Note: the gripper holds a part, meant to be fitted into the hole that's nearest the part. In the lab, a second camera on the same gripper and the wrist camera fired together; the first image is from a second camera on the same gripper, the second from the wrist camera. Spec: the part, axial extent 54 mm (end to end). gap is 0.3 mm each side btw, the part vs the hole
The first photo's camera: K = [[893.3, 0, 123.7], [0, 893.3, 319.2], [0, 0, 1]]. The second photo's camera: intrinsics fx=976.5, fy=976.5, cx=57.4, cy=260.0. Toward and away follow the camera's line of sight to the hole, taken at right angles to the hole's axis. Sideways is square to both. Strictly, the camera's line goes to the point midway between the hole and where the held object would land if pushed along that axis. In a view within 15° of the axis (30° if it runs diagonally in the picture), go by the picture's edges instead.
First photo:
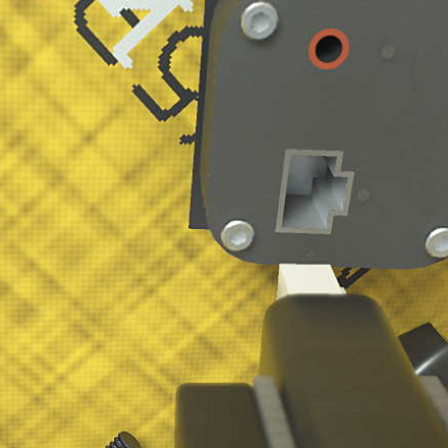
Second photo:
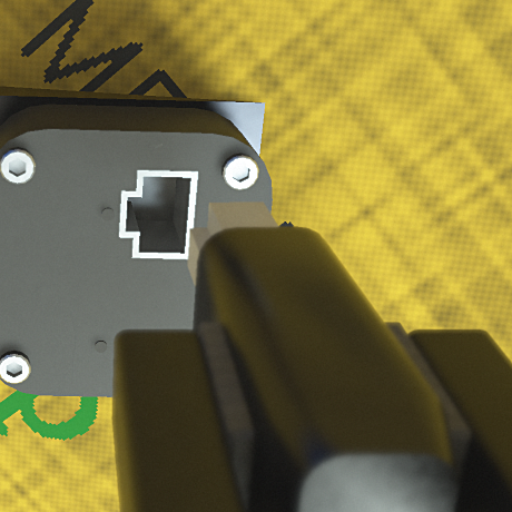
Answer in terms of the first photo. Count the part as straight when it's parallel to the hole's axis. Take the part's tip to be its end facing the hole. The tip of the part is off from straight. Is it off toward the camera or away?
away
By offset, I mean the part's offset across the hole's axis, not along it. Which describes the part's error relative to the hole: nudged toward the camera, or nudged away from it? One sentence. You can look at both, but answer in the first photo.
It's nudged away from the camera.
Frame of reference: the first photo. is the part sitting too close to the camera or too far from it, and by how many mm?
too far from the camera, 2.8 mm
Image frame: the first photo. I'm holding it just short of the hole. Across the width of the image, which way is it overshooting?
To the left.
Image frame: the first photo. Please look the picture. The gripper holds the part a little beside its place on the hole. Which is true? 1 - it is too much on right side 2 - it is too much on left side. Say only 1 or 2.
2
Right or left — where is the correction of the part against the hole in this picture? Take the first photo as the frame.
Right
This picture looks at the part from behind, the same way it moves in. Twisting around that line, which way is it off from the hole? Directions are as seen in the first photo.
Counterclockwise.
